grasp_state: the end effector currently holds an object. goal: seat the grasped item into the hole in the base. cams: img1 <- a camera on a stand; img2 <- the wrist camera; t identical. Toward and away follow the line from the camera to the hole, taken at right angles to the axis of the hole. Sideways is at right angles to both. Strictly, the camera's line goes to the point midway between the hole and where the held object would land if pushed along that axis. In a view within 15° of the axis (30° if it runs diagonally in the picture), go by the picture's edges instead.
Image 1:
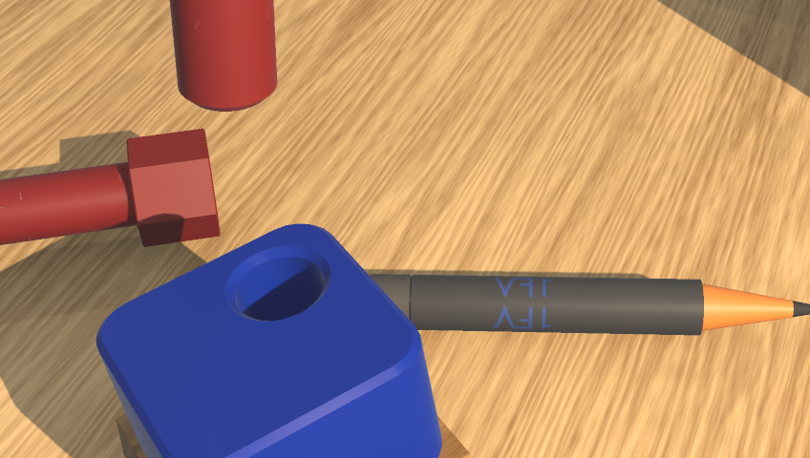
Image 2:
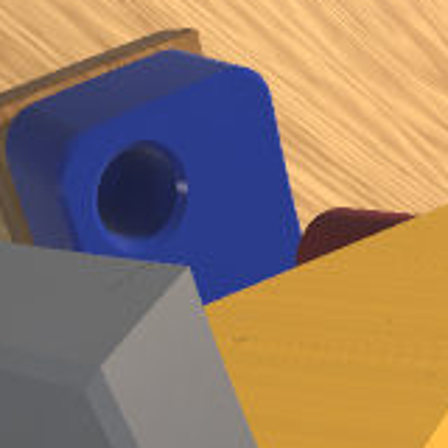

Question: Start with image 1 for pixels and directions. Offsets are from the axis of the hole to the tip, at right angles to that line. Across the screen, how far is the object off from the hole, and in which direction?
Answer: 1.6 mm to the right
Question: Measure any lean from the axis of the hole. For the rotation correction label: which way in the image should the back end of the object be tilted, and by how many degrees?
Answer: Left, 11°
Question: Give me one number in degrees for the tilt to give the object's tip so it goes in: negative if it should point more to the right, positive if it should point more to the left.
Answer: -11°
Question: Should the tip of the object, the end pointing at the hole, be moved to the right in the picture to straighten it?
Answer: Yes
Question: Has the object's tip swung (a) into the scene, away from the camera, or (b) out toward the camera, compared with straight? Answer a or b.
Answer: b
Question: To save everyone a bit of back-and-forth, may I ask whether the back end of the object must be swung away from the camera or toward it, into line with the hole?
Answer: Toward
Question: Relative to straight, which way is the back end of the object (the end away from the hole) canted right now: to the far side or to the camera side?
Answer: Far side
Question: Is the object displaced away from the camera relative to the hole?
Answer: No
